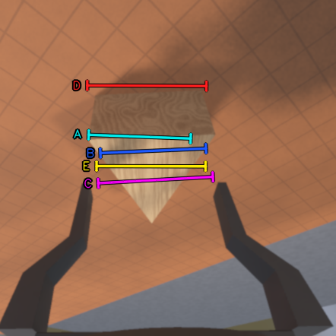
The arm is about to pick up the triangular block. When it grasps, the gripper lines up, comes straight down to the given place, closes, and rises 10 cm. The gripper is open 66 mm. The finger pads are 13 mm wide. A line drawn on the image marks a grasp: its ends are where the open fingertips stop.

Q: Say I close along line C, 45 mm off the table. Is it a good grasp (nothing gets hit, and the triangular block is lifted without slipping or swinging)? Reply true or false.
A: false
